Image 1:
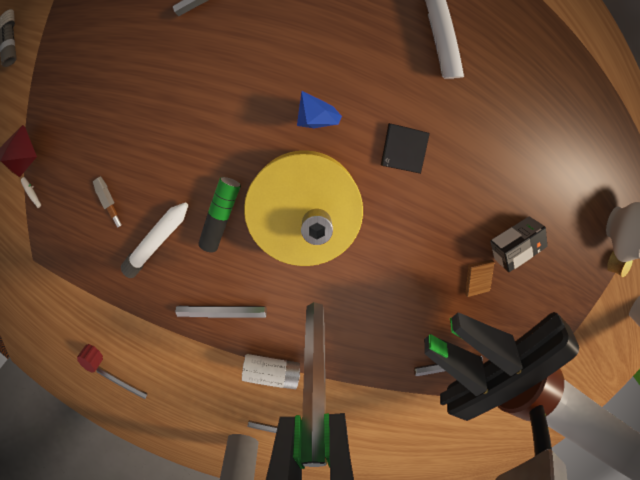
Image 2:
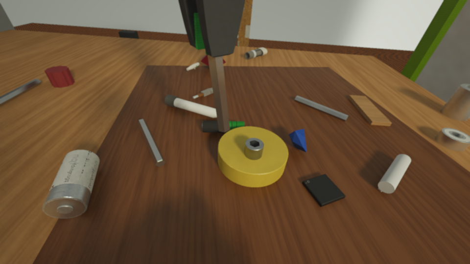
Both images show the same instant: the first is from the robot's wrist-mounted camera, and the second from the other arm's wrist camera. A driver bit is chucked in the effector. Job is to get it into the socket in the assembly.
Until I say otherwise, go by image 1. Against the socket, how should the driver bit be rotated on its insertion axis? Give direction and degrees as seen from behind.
Clockwise 9.3°
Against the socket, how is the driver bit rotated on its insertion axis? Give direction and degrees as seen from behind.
Anticlockwise 9.3°
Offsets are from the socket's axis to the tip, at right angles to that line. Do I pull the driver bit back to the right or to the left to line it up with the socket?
right
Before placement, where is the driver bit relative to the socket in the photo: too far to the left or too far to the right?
It's too far to the left.
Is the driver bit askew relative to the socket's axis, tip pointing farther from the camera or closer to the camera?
closer
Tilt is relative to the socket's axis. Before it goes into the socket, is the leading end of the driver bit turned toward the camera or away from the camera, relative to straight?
toward
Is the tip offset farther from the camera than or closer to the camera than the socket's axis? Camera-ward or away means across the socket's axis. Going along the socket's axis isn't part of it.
farther
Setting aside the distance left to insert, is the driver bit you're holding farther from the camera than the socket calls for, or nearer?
Farther
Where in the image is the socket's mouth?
(317, 231)
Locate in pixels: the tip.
(315, 307)
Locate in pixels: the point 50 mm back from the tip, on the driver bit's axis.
(314, 395)
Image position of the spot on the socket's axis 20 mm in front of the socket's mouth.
(317, 247)
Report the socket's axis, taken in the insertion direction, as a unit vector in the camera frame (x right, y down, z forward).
[0.00, -0.45, 0.89]
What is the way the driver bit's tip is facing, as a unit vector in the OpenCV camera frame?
[0.01, -0.57, 0.82]
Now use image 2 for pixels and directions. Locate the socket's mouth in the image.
(254, 143)
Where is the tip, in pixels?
(224, 128)
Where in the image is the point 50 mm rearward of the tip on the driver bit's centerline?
(216, 67)
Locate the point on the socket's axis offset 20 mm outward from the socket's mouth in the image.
(257, 126)
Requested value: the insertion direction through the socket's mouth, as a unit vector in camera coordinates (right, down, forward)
[-0.06, 0.79, 0.62]
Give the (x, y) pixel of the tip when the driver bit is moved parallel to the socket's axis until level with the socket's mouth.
(223, 153)
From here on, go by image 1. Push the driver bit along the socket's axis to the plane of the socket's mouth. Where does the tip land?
(315, 279)
